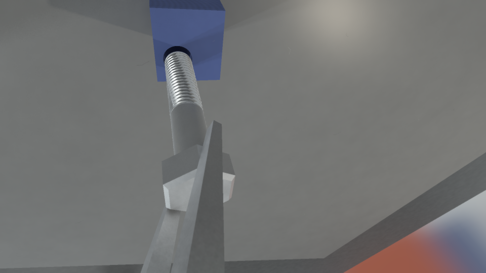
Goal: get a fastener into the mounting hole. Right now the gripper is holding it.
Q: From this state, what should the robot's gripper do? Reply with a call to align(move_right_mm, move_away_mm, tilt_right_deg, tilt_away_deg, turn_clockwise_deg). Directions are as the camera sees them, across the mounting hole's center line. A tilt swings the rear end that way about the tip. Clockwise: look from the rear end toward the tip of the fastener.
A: align(0.1, -0.2, 0, 0, 0)
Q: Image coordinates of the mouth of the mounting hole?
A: (177, 59)
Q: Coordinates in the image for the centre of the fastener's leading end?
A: (178, 62)
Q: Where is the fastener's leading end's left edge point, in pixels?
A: (165, 64)
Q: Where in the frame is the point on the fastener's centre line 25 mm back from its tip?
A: (181, 81)
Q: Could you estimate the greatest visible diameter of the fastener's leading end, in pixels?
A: 25
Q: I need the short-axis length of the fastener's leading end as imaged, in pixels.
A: 22
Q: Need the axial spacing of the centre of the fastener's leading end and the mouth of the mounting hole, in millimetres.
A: 5
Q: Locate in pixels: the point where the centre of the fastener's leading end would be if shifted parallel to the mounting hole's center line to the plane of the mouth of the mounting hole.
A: (177, 59)
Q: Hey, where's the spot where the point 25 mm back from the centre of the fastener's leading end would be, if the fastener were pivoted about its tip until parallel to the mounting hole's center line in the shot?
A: (181, 81)
